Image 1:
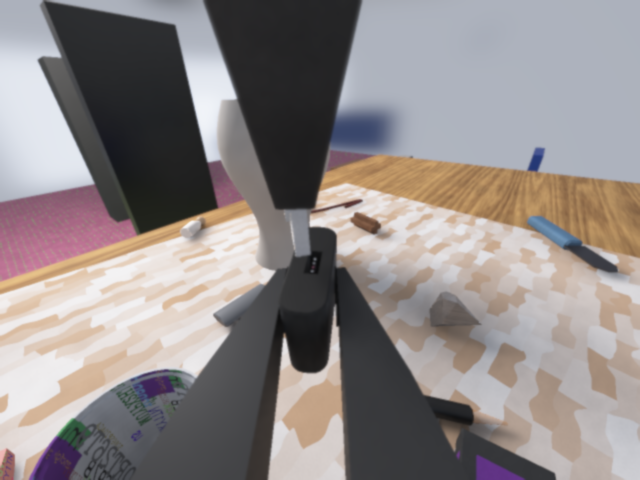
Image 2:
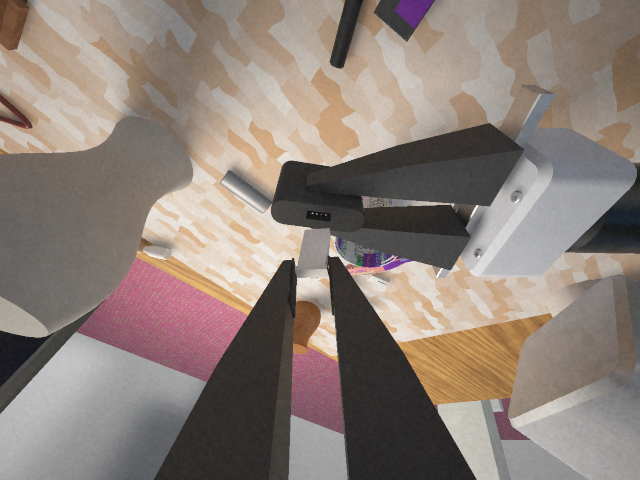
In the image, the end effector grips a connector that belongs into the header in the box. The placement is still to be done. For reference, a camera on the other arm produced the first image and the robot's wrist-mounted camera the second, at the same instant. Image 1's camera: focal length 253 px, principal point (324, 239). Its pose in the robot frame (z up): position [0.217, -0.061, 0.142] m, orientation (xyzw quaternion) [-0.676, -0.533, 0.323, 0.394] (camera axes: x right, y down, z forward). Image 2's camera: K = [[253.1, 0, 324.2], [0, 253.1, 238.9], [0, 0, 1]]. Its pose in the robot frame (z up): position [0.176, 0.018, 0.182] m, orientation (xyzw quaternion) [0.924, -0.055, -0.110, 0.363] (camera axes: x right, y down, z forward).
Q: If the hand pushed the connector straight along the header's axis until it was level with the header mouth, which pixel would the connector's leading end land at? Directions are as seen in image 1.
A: (302, 261)
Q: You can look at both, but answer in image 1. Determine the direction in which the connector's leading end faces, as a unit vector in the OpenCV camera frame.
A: [0.04, 0.83, 0.55]
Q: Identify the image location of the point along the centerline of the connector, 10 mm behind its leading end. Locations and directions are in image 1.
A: (298, 219)
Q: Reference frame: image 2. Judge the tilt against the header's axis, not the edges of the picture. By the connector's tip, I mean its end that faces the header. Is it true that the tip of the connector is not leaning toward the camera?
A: No
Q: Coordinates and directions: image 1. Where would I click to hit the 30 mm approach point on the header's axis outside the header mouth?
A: (308, 179)
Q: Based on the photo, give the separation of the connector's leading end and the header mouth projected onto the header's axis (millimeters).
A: 6.6 mm
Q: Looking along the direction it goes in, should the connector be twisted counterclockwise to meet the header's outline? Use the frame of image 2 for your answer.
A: No.
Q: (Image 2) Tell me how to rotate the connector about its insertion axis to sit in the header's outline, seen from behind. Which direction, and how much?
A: Clockwise, 19 degrees
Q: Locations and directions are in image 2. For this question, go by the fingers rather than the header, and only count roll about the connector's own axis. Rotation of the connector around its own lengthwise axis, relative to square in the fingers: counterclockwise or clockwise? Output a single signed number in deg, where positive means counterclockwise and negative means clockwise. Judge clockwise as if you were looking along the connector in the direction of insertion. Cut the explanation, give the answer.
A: 7
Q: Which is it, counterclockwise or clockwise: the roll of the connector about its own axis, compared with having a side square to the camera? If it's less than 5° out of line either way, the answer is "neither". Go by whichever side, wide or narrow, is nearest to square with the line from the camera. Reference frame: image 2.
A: Counterclockwise
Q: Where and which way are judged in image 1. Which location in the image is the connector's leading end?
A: (301, 246)
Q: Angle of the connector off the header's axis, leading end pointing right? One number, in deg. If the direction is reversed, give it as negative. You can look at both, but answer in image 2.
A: 4
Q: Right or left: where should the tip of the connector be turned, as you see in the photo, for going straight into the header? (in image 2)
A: left
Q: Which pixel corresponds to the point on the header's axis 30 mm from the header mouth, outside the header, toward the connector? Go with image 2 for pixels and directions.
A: (316, 267)
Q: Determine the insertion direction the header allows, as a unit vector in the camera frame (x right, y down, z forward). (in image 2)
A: [0.01, -0.70, 0.72]
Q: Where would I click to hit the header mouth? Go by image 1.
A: (313, 261)
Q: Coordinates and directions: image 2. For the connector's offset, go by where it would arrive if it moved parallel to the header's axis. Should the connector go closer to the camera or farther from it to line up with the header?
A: Closer
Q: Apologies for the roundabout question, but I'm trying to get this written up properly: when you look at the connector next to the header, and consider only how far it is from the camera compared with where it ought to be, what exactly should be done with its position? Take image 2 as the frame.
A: Move it closer to the camera
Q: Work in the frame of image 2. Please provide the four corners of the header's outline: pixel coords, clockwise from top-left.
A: (307, 210), (332, 213), (330, 221), (305, 218)
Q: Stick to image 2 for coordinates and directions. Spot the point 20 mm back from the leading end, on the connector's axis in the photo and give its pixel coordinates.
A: (312, 267)
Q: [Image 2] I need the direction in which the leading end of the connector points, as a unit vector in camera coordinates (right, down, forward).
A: [0.08, -0.71, 0.70]
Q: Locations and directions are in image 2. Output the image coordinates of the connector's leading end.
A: (317, 232)
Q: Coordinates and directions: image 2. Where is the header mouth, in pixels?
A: (319, 216)
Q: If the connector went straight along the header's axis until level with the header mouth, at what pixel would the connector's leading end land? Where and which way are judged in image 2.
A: (318, 222)
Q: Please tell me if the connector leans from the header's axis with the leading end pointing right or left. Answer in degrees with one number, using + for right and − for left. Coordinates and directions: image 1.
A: 1
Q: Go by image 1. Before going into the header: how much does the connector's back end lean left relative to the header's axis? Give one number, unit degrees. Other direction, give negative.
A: 1
